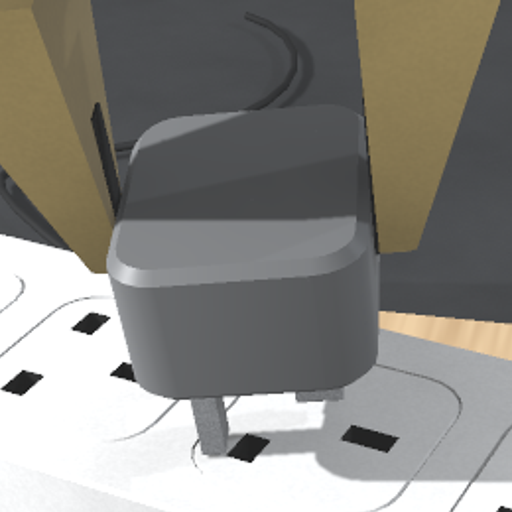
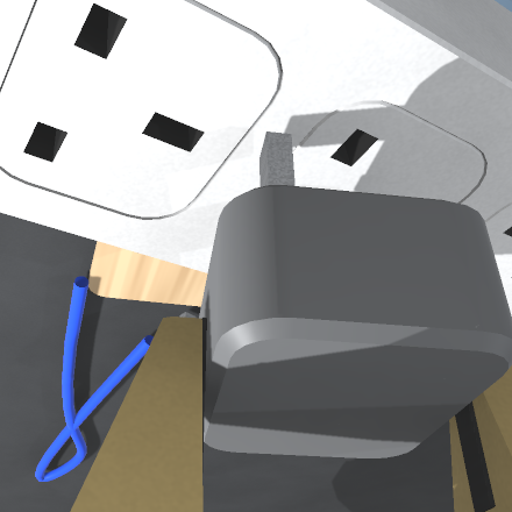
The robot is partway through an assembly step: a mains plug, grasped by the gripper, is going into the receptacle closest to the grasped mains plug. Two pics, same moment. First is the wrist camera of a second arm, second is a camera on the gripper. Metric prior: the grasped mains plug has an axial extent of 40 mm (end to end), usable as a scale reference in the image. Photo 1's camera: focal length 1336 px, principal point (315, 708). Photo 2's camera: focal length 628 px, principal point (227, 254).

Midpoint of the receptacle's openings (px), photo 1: (329, 427)
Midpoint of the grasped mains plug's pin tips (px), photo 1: (276, 398)
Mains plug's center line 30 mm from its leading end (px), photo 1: (251, 240)
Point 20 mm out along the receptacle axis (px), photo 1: (328, 320)
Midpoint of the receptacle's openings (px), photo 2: (354, 205)
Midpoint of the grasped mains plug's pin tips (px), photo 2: (315, 193)
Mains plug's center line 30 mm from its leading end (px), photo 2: (330, 348)
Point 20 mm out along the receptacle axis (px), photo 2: (379, 292)
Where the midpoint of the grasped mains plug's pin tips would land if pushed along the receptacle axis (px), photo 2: (313, 184)
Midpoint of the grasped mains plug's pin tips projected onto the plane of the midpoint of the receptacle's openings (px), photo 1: (277, 409)
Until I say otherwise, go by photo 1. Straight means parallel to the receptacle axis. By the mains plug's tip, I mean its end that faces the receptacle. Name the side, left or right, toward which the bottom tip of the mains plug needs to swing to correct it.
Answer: left
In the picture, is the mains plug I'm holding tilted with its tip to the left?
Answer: No
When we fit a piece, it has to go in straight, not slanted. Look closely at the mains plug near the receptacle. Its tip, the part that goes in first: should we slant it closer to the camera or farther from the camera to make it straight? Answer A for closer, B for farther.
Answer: A
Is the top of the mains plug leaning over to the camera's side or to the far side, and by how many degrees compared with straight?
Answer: To the camera's side, 4 degrees.
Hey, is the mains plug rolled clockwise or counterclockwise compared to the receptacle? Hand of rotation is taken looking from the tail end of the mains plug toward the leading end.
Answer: Counterclockwise
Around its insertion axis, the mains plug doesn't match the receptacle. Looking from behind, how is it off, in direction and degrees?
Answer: Counter-clockwise by 24°
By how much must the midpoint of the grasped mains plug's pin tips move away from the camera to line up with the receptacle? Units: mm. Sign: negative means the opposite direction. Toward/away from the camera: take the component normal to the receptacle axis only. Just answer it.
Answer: -6
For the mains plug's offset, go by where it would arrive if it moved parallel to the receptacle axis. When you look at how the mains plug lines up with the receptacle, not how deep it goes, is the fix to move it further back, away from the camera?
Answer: No
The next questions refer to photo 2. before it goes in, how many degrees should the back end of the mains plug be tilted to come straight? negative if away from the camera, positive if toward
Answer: +2°
